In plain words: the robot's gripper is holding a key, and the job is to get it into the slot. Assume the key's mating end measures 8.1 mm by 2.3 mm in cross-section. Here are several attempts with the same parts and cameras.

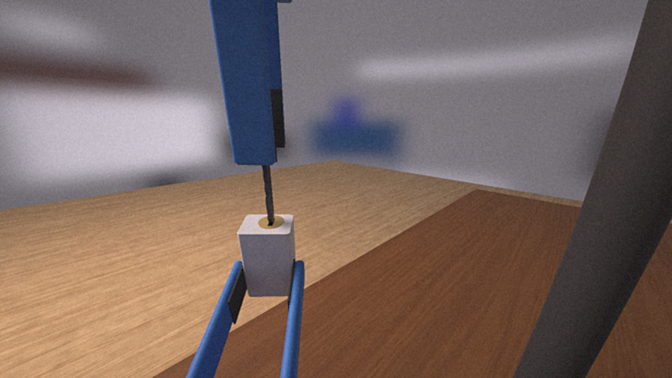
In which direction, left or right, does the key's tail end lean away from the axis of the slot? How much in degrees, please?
0 degrees

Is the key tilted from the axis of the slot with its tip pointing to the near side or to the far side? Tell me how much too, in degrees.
0 degrees

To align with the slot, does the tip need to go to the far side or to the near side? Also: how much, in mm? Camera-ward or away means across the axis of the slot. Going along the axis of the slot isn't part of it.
0.0 mm

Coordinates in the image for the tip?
[271, 221]

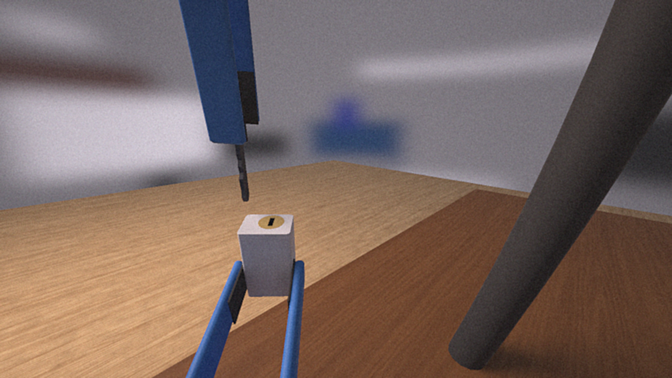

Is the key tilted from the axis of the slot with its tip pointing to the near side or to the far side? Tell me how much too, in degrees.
near side, 15 degrees

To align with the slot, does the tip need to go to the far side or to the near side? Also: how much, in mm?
near side, 14.5 mm

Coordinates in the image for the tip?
[246, 201]

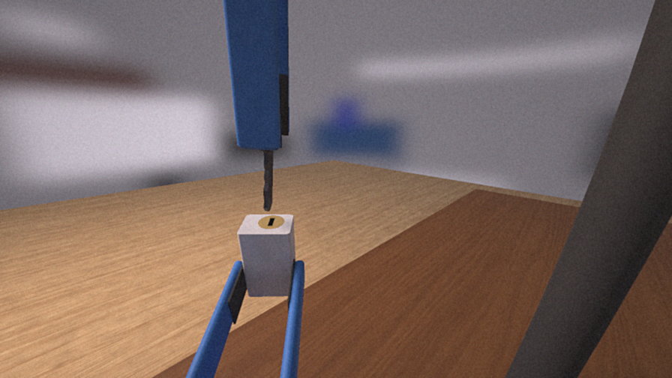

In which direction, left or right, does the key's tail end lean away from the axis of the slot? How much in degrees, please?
right, 5 degrees

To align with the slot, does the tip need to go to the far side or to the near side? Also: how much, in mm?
near side, 0.4 mm

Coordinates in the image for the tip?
[267, 210]

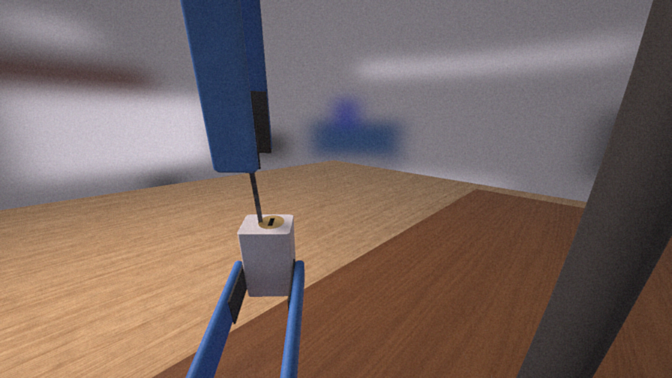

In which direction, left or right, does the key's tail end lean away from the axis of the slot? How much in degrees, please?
left, 2 degrees

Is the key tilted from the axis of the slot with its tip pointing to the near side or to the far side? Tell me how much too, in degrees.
far side, 10 degrees

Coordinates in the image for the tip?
[260, 221]

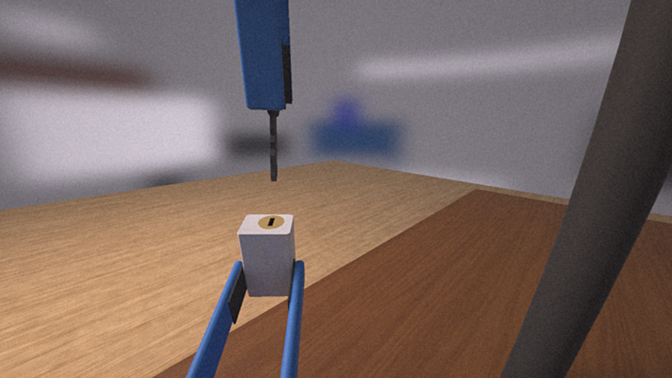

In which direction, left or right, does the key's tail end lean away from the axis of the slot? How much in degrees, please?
right, 4 degrees

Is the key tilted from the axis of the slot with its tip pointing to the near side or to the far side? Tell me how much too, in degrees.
near side, 19 degrees

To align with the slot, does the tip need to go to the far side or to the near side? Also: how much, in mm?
near side, 3.1 mm

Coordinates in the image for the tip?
[273, 181]

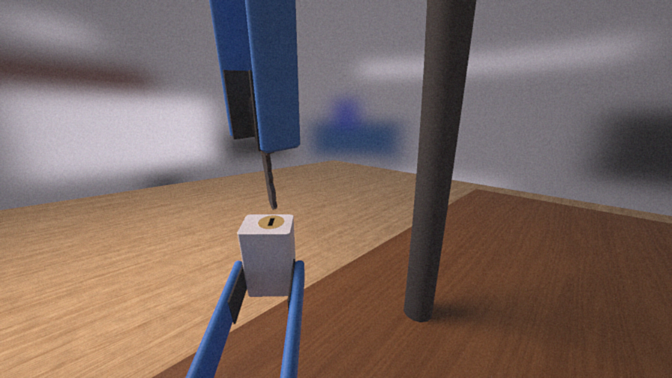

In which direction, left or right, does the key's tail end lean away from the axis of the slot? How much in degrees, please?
left, 3 degrees

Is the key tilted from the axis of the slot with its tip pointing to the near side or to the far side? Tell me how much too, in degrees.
far side, 8 degrees

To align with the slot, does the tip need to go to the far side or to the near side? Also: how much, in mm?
near side, 0.1 mm

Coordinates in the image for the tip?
[274, 208]

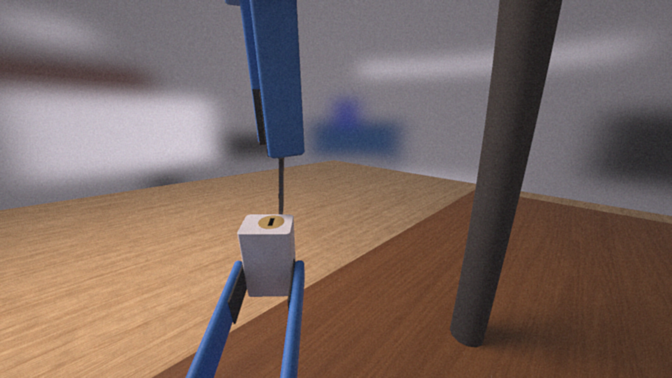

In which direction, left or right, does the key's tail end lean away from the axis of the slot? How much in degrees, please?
right, 4 degrees

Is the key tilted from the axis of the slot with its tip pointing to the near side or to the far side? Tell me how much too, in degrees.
near side, 3 degrees

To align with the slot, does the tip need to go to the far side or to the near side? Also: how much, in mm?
near side, 7.7 mm

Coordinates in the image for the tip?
[281, 213]

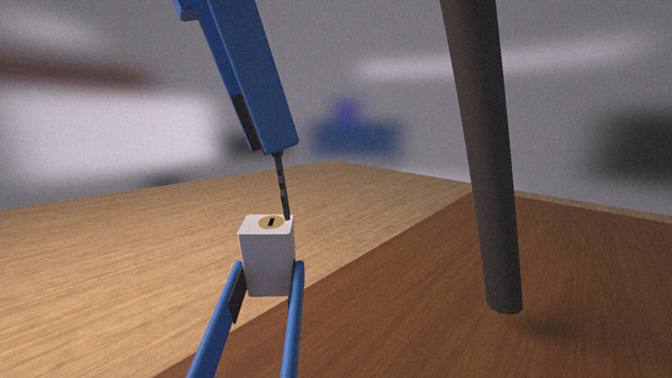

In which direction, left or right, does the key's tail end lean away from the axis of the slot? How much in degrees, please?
left, 5 degrees

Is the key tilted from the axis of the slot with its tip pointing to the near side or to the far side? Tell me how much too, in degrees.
near side, 21 degrees

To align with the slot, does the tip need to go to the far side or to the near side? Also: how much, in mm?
far side, 6.8 mm

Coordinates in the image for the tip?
[287, 220]
